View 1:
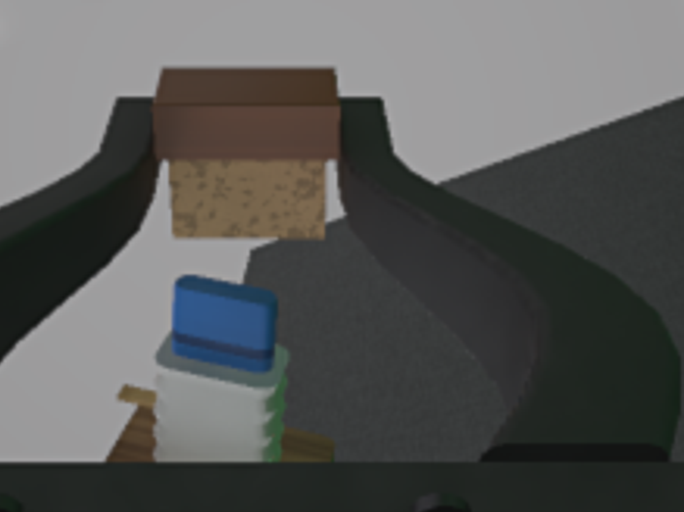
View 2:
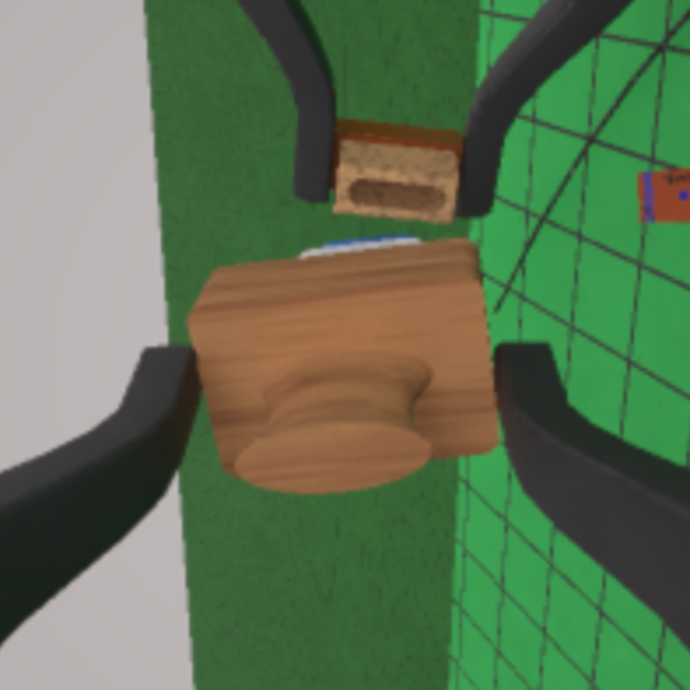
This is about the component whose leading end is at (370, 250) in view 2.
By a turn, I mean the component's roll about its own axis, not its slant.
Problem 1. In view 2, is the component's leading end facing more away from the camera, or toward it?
Away
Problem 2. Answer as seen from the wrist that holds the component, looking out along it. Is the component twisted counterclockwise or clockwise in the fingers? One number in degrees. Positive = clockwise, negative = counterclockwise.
-8
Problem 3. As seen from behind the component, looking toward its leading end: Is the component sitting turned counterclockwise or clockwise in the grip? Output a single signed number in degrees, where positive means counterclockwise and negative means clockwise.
8
